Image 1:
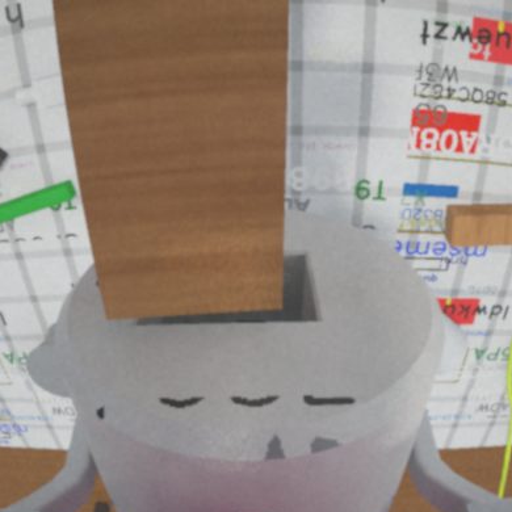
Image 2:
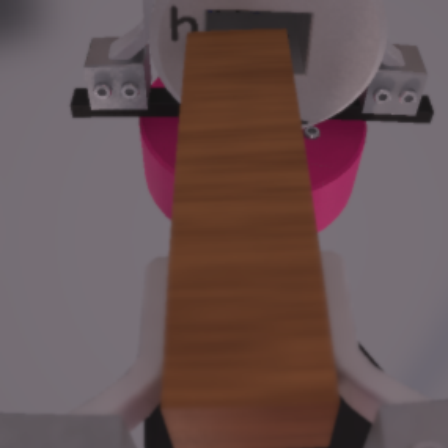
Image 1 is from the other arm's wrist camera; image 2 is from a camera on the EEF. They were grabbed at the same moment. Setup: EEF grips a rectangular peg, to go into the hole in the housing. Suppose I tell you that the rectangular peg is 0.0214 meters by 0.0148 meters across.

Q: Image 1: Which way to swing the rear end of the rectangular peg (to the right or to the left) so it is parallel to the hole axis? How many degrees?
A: 0.0°

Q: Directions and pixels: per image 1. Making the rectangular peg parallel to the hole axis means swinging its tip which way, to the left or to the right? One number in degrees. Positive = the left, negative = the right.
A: 0.0

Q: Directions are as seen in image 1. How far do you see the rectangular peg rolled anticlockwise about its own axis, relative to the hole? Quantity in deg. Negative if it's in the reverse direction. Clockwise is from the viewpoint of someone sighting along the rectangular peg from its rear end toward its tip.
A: +3.7

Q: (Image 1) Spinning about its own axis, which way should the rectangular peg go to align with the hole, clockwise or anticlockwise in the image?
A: It should go clockwise.

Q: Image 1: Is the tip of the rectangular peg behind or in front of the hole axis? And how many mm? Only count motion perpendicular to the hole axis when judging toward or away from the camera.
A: 2.1 mm in front

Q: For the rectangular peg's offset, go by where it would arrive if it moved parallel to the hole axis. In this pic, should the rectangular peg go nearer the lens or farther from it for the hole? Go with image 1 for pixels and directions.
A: Farther

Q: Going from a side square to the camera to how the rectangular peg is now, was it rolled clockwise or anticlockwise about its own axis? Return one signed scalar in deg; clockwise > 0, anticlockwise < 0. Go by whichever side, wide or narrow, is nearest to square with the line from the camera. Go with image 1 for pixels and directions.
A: +3.6

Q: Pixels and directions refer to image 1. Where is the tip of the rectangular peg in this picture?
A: (194, 280)

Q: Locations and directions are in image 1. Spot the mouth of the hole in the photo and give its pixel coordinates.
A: (227, 283)

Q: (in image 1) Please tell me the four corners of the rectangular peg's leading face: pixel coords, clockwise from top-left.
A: (121, 257), (269, 248), (281, 309), (106, 320)

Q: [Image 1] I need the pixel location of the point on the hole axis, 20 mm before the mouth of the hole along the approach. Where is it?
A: (221, 145)

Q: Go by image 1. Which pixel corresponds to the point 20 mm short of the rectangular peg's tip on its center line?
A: (182, 134)

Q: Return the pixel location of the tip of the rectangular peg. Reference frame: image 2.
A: (237, 58)

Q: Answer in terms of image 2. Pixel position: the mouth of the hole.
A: (257, 44)

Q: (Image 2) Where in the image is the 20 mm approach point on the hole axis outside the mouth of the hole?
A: (261, 96)

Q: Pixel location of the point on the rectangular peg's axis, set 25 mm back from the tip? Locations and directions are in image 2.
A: (240, 128)

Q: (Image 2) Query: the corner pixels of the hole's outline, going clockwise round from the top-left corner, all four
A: (205, 11), (312, 14), (304, 75), (204, 73)

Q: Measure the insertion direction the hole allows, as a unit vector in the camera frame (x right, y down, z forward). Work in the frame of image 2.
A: [-0.03, -0.76, 0.65]

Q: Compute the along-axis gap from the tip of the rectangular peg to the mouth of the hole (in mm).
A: 2.3

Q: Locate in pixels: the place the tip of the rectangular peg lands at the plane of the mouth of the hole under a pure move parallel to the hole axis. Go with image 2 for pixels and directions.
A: (237, 52)

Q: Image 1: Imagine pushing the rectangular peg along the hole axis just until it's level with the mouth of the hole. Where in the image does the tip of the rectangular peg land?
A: (195, 294)
